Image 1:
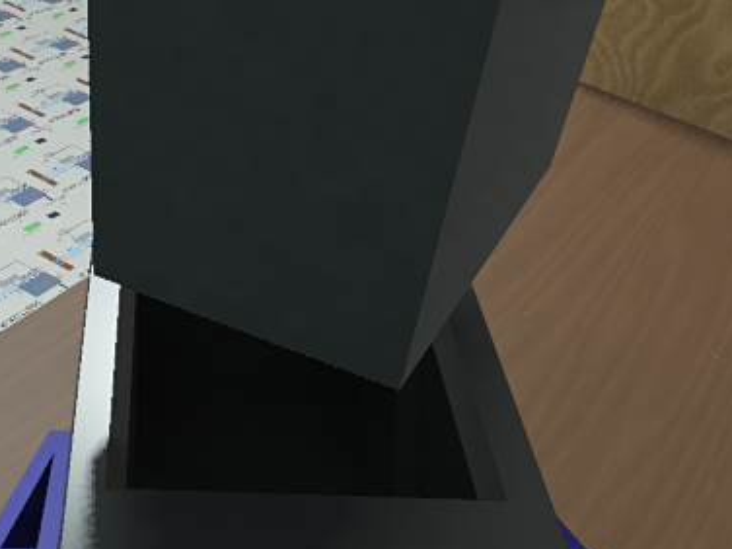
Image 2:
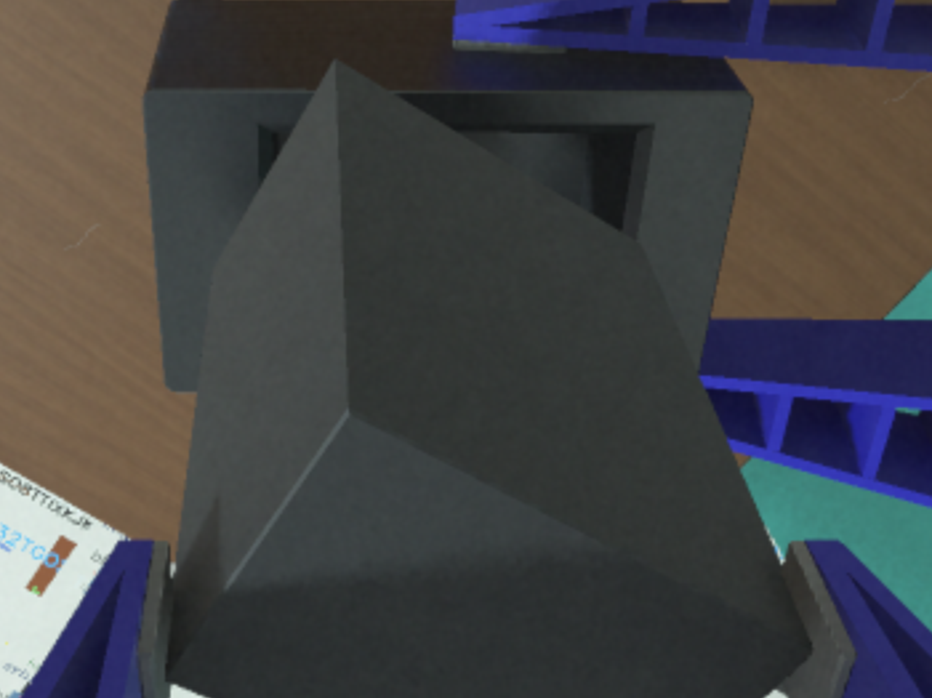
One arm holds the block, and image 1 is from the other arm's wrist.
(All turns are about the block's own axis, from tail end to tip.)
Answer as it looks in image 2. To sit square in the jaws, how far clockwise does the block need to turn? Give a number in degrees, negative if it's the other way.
-30

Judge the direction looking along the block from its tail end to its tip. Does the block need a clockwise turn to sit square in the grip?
no

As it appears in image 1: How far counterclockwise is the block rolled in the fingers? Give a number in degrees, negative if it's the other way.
-30
